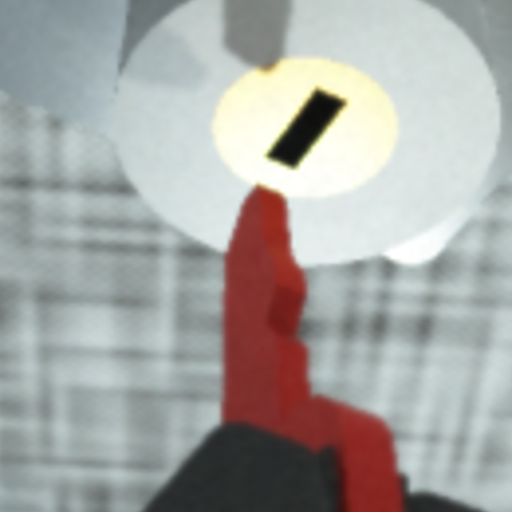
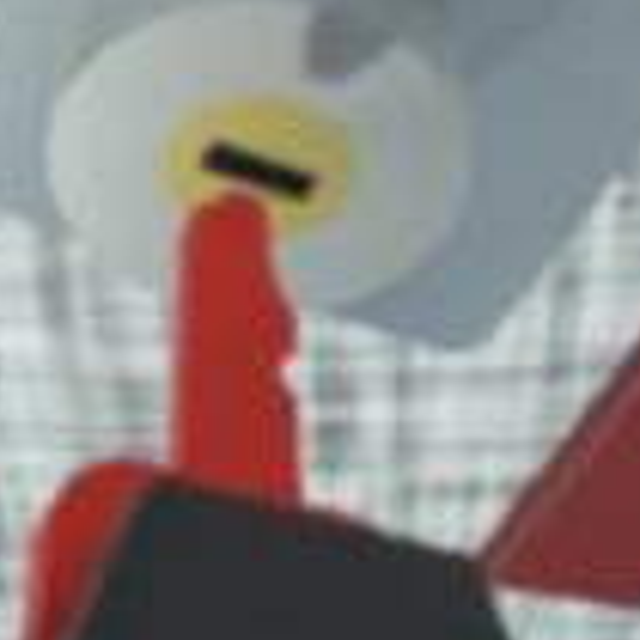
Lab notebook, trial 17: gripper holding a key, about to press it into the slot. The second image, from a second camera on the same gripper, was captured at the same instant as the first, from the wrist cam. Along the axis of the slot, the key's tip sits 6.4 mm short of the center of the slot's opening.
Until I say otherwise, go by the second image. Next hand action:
Move the key 1.1 mm right and 2.9 mm away from the camera. Then slide it straight in.
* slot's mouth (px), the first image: (305, 129)
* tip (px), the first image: (263, 197)
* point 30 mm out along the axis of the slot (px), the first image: (306, 475)
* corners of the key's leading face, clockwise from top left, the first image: (257, 181), (285, 192), (269, 212), (242, 201)
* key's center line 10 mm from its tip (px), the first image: (265, 303)
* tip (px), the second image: (241, 204)
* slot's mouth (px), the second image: (259, 171)
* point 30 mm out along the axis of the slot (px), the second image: (253, 533)
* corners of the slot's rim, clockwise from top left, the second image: (212, 137), (322, 175), (304, 204), (195, 167)
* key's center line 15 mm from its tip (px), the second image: (238, 386)
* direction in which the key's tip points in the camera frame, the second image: [0.01, -0.60, 0.80]
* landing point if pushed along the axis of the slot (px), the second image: (243, 139)
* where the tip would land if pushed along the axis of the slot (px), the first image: (265, 137)
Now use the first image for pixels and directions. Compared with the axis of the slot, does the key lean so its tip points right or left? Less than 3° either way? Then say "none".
none
